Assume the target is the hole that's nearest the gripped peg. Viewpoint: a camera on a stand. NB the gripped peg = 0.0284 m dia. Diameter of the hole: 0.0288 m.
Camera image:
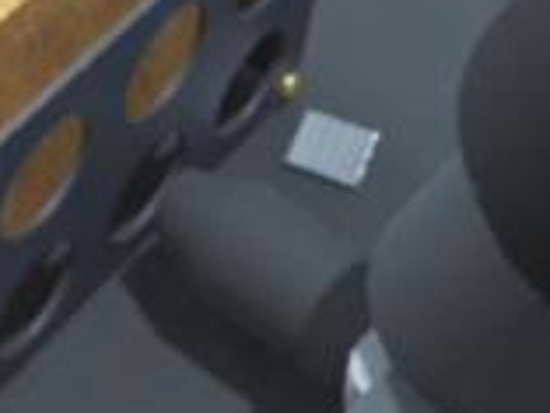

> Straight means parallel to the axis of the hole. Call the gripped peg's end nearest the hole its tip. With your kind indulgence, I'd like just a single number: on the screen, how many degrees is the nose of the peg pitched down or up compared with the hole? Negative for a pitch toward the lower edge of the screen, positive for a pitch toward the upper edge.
+2°
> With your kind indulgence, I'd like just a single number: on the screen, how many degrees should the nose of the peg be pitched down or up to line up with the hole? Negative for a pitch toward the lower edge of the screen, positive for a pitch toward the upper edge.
-2°
